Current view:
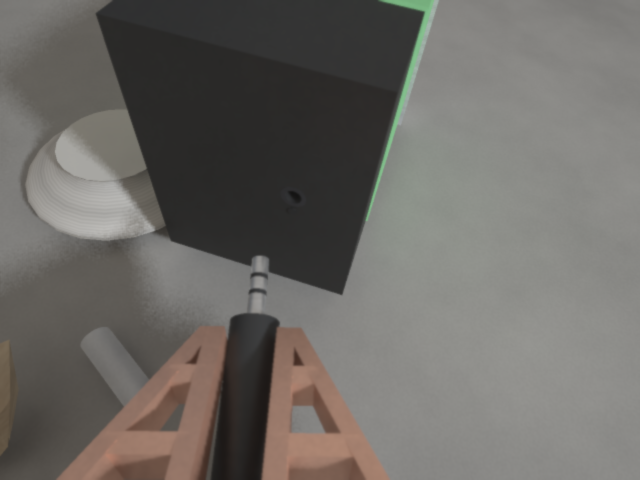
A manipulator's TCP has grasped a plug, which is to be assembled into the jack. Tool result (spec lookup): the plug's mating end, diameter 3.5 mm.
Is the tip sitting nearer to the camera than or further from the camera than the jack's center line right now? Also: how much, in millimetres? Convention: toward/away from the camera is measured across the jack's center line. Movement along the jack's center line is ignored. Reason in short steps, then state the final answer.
Tip at (260, 257), jack at (293, 197)
Gap along the axis ≈ 17.8 mm
Pushed straight in, it lands at (289, 197)
Its miss has a component of 2.2 px further from the camera
Scale that way ≈ 2.74 px/mm
Offset = 2.2 / 2.74 = 0.8 mm
Final answer: Further, 0.8 mm
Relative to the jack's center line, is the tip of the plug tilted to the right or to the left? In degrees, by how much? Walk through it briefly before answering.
Tip at (260, 257)
30 mm back along its center line: (246, 411)
If it were straight, that would be at (193, 398)
The difference has a component of 53.8 px to the right
At about 5.91 px/mm, that's 53.8 / 5.91 = 9.1 mm
Its tail end leans asin(9.1 / 30) = 18° that way, so its tip points to the left
Final answer: Left, 18 degrees
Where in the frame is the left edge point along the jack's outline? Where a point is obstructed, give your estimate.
(285, 193)
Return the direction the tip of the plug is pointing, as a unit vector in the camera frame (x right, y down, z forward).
[0.01, -0.86, 0.52]
